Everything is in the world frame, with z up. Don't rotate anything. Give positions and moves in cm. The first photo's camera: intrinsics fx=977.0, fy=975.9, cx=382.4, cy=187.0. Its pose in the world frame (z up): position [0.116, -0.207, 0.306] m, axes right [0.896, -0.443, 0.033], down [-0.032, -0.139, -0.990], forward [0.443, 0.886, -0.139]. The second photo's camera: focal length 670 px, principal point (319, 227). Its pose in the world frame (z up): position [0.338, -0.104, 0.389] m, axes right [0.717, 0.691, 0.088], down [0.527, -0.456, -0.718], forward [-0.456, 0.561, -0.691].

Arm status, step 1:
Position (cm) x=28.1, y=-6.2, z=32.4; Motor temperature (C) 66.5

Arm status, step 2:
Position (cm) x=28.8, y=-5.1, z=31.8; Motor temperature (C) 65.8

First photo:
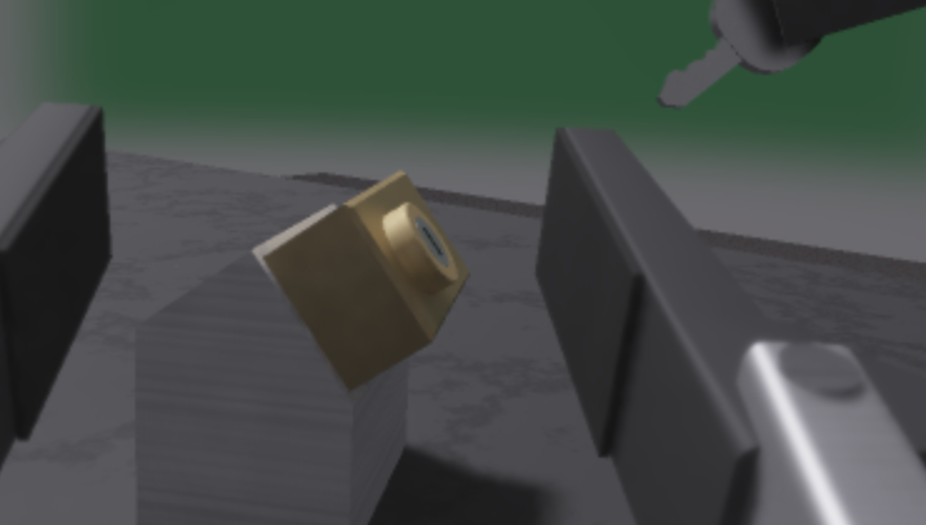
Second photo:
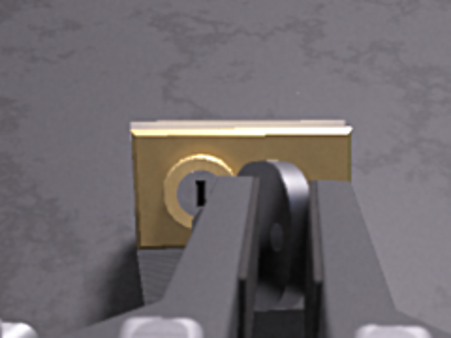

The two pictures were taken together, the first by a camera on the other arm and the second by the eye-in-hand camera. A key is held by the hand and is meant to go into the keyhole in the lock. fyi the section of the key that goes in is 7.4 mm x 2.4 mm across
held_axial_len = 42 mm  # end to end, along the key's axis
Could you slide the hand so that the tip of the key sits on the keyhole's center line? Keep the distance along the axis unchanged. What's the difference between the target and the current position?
x=0.0, y=0.0, z=0.0
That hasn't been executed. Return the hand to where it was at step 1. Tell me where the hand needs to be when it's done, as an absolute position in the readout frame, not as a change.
x=28.1, y=-6.2, z=32.4
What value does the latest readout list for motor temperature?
65.8 C
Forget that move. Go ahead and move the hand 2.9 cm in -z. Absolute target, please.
x=28.8, y=-5.1, z=28.9
